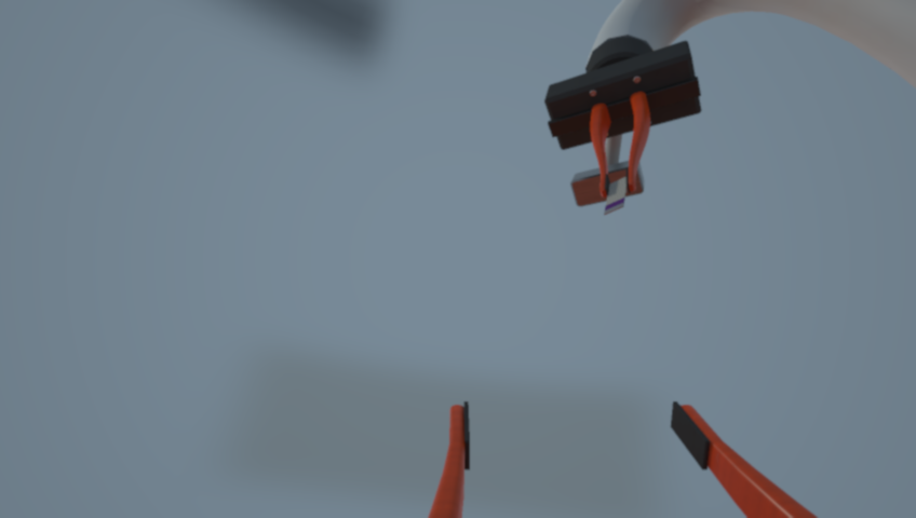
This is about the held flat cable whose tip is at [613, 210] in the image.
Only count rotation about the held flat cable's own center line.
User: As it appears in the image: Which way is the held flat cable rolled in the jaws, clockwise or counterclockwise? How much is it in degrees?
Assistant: 15 deg counterclockwise
